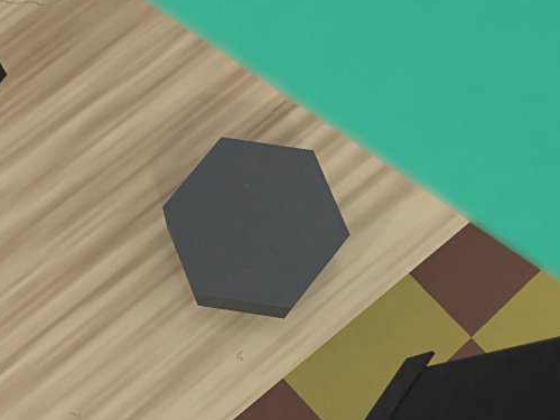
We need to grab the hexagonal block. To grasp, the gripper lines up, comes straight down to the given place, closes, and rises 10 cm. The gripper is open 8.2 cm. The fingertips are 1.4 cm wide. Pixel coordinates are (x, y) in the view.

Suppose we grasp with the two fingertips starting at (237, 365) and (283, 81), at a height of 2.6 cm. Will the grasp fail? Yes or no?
Yes
